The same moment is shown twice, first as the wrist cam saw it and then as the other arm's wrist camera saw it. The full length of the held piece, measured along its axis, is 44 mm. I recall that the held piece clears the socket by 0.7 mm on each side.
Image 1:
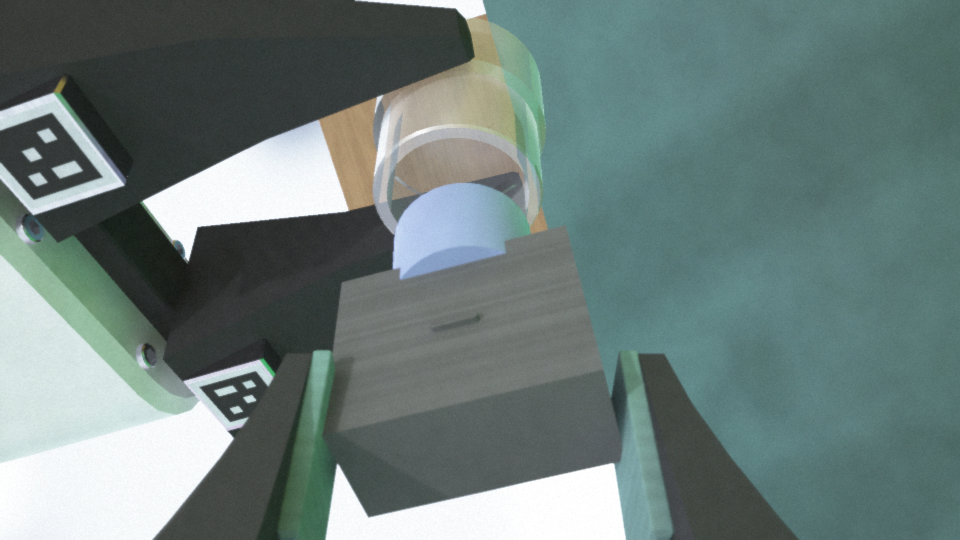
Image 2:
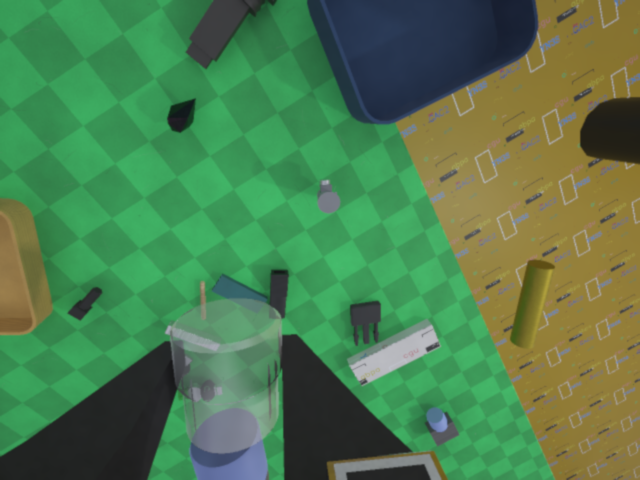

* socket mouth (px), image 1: [457, 197]
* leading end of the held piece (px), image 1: [462, 239]
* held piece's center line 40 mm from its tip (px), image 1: [476, 422]
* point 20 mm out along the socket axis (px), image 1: [455, 283]
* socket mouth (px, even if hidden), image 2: [234, 415]
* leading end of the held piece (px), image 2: [224, 434]
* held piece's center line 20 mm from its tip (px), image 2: [236, 478]
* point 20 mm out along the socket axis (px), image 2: [237, 466]
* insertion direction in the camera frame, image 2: [0.01, -0.97, -0.24]
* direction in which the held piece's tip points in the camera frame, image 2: [-0.10, -0.94, -0.34]
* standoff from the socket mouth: 6.8 mm
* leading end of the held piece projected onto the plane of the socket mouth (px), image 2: [223, 417]
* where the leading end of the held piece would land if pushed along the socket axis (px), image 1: [463, 212]
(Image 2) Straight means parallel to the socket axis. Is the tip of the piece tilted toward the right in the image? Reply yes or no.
no
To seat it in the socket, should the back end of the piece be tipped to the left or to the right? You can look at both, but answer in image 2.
left
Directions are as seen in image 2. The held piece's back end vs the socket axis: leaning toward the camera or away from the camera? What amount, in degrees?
away, 4°
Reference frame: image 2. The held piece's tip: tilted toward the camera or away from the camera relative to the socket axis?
toward
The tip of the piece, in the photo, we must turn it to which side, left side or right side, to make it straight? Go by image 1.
right
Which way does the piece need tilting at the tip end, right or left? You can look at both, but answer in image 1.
Right
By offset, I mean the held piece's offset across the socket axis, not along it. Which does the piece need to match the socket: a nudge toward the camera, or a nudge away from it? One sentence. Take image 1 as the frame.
It needs a nudge toward the camera.
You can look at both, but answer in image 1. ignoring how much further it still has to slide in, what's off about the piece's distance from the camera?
it's too far
